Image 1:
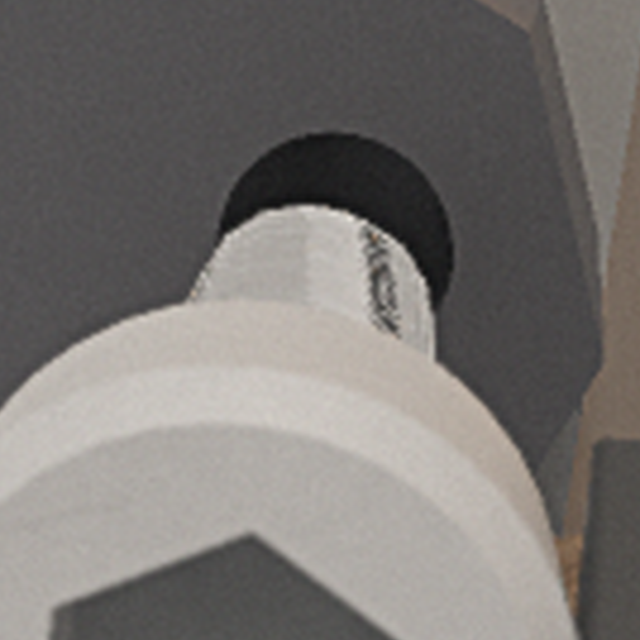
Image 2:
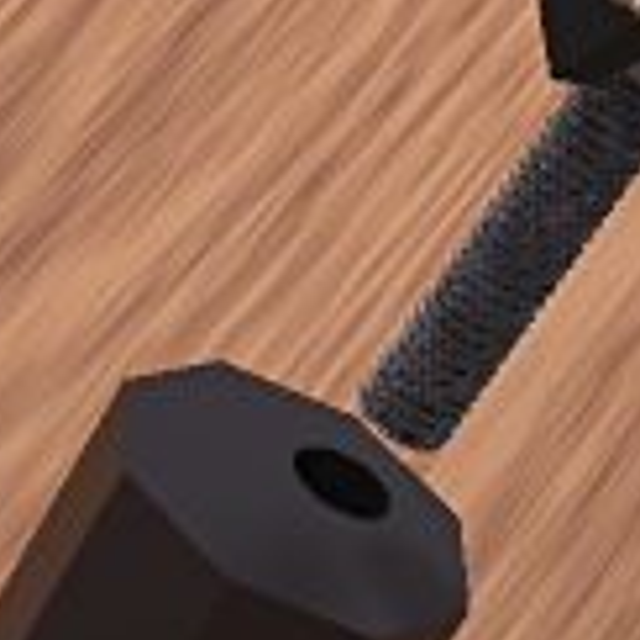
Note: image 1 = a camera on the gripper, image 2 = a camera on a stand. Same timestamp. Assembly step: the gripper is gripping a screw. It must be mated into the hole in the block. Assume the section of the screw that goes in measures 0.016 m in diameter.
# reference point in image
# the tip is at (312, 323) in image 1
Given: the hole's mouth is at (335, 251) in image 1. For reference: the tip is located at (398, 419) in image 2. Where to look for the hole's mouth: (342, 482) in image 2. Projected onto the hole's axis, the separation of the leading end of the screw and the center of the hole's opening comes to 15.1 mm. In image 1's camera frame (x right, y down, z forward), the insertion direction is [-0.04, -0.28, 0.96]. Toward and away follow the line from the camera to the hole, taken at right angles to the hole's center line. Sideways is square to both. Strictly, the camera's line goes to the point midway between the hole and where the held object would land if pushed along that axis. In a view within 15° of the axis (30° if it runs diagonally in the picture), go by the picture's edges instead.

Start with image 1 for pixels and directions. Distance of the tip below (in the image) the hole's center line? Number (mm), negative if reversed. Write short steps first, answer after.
Tip at (312, 323), hole at (335, 251)
Gap along the axis ≈ 15.1 mm
Pushed straight in, it lands at (333, 290)
Its miss has a component of 38.9 px down in the image
Scale that way ≈ 13.99 px/mm
Offset = 38.9 / 13.99 = 2.8 mm
Answer: +2.8
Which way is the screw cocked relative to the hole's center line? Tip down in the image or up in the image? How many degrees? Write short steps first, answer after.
Tip at (312, 323)
50 mm back along its center line: (275, 498)
If it were straight, that would be at (203, 489)
The difference has a component of 10.5 px down in the image
At about 20.75 px/mm, that's 10.5 / 20.75 = 0.5 mm
Its rear end leans asin(0.5 / 50) = 1° that way, so its tip points up in the image
Answer: 1 degree up
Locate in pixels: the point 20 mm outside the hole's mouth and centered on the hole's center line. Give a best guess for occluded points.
(306, 291)
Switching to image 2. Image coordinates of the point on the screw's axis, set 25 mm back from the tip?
(488, 292)
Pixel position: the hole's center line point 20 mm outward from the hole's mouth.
(405, 382)
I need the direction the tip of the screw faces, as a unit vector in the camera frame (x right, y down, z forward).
[-0.49, 0.72, 0.50]
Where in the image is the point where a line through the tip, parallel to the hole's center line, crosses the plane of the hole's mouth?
(350, 495)
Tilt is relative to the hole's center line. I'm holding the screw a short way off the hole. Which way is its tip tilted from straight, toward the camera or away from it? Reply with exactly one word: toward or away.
toward
